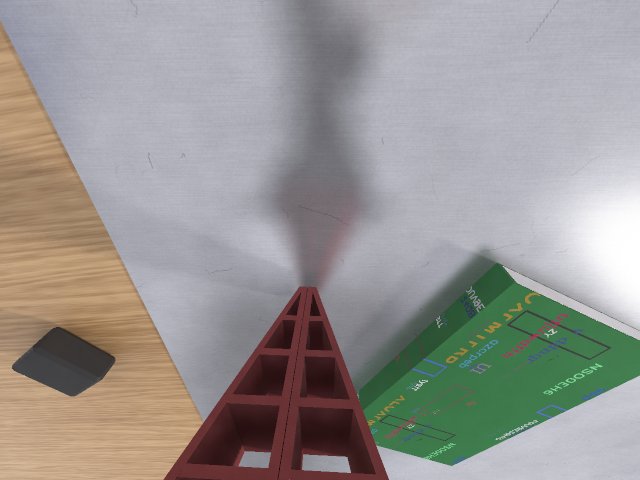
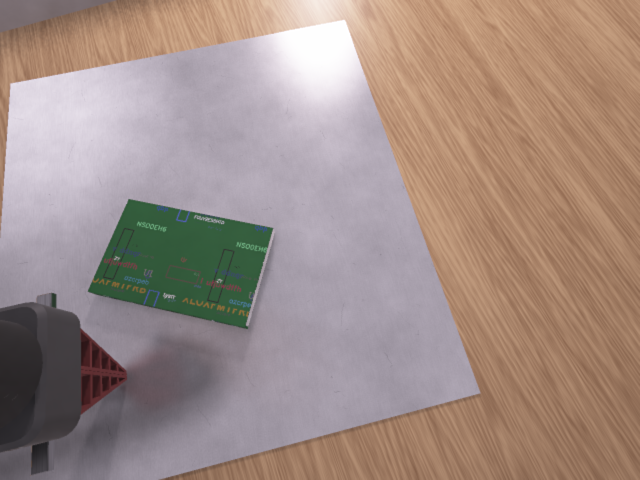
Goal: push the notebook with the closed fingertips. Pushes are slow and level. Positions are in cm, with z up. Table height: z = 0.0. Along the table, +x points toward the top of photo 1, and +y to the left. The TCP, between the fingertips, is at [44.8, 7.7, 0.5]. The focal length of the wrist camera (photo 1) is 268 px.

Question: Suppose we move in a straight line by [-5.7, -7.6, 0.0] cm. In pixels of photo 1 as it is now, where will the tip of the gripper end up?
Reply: [445, 376]

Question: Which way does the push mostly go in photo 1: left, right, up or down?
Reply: right

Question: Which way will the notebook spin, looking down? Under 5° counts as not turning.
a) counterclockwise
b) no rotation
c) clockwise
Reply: b

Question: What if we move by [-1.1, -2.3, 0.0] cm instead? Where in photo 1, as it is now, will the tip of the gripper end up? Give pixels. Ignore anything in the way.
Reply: [356, 318]
